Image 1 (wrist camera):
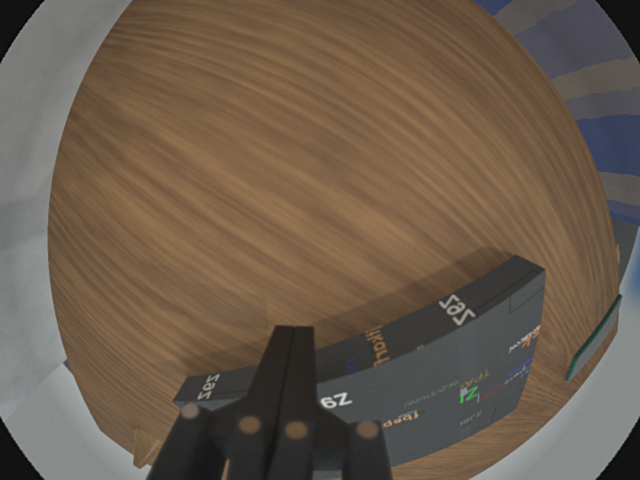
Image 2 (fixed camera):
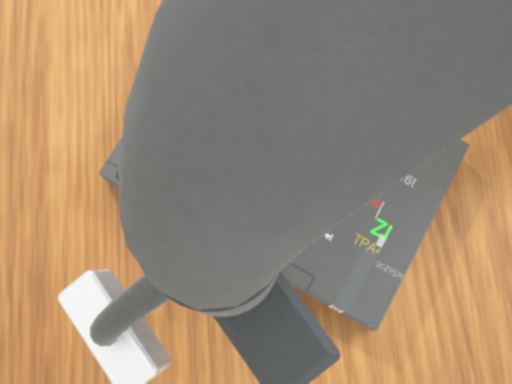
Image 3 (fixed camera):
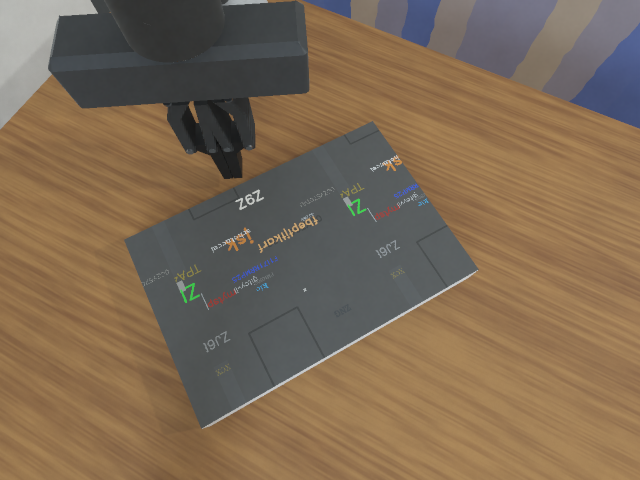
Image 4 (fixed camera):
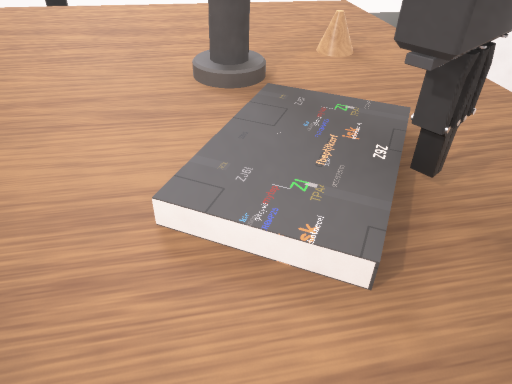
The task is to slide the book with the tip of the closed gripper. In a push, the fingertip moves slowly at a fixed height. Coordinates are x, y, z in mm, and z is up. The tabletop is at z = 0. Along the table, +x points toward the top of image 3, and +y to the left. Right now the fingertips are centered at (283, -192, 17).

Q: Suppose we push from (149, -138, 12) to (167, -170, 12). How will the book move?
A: It slides along with almost no turn.
